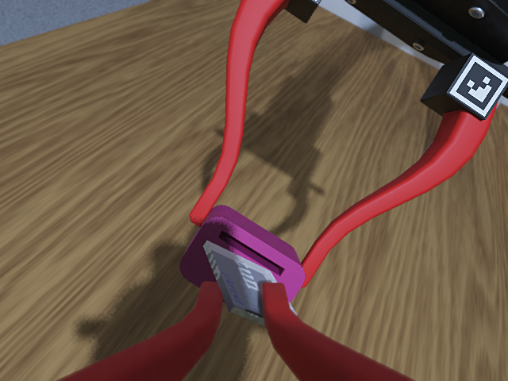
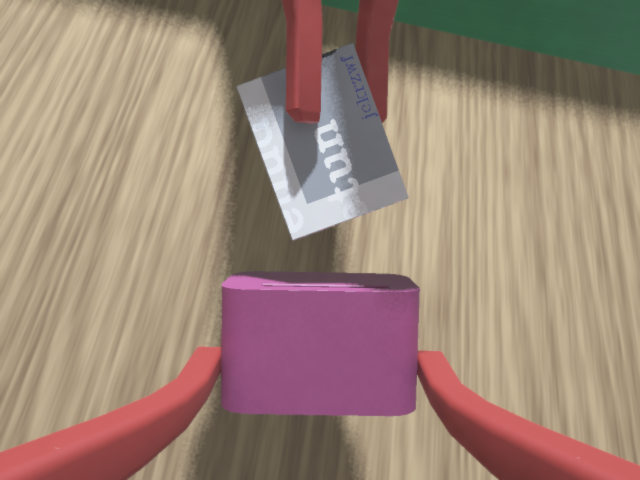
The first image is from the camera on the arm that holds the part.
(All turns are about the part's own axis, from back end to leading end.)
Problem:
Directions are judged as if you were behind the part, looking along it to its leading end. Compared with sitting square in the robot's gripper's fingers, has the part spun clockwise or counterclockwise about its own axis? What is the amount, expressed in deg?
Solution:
34° clockwise
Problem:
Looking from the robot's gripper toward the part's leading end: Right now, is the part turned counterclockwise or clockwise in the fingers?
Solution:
Clockwise
